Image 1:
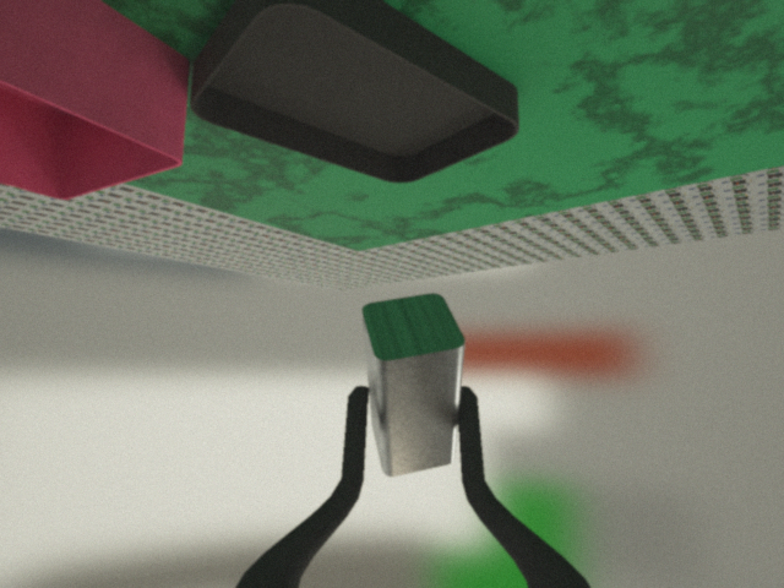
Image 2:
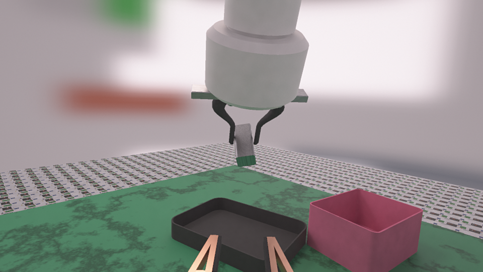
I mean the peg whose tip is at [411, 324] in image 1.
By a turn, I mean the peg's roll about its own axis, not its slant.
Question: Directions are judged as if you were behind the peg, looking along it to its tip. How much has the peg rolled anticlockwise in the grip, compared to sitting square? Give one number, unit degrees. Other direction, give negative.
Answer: -14

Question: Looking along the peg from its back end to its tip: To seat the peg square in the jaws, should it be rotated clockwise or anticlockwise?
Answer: anticlockwise

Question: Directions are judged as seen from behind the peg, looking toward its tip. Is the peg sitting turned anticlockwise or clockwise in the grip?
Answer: clockwise
